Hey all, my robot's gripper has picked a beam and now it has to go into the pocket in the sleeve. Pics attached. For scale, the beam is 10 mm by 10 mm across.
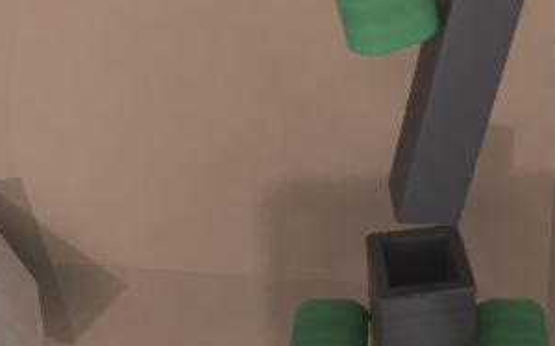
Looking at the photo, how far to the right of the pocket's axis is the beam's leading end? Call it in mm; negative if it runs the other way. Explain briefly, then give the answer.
Tip at (422, 203), pocket at (419, 259)
Gap along the axis ≈ 9.6 mm
Pushed straight in, it lands at (423, 250)
Its miss has a component of 4.2 px right
Scale that way ≈ 6.24 px/mm
Offset = 4.2 / 6.24 = 0.7 mm
Answer: +0.7

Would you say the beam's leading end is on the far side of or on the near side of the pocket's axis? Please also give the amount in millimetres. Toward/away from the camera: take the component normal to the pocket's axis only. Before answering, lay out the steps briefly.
Tip at (422, 203), pocket at (419, 259)
Gap along the axis ≈ 9.6 mm
Pushed straight in, it lands at (423, 250)
Its miss has a component of 8.7 px to the far side
Scale that way ≈ 4.29 px/mm
Offset = 8.7 / 4.29 = 2.0 mm
Answer: far side, 2.0 mm

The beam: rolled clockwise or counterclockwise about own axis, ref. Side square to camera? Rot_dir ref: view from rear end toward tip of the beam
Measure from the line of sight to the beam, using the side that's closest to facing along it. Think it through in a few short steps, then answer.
Across its tip, its midline runs from (391, 201) to (453, 204)
Square to the camera, that would run from (391, 194) to (453, 211)
So it's rolled about 19° counterclockwise
Answer: counterclockwise

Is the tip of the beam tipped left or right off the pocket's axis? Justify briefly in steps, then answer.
Tip at (422, 203)
30 mm back along its center line: (466, 38)
If it were straight, that would be at (420, 33)
The difference has a component of 45.8 px right
At about 7.08 px/mm, that's 45.8 / 7.08 = 6.5 mm
Its rear end leans asin(6.5 / 30) = 13° that way, so its tip points left
Answer: left

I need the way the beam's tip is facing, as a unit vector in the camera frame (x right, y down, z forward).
[-0.20, 0.87, 0.46]

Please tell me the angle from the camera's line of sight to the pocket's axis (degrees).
48°

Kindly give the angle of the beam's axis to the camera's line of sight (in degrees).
52°

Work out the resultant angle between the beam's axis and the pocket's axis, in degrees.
12°
